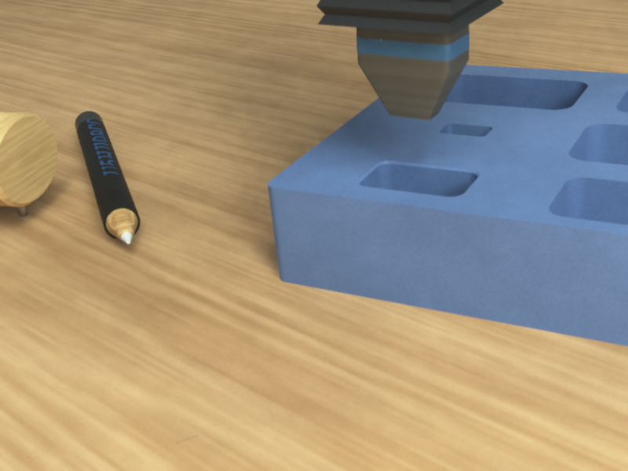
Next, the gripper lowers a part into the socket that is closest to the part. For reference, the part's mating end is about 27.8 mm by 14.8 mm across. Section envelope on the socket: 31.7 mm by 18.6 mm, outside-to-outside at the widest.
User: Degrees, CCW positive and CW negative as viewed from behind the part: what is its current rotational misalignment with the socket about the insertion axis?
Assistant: -3°
